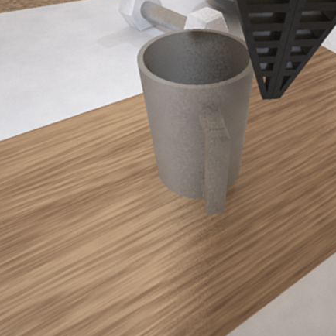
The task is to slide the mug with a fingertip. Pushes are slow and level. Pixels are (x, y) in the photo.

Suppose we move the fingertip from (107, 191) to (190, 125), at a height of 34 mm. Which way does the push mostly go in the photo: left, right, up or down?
right

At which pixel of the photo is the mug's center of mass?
(199, 131)

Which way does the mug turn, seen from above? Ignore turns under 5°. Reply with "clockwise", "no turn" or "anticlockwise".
clockwise
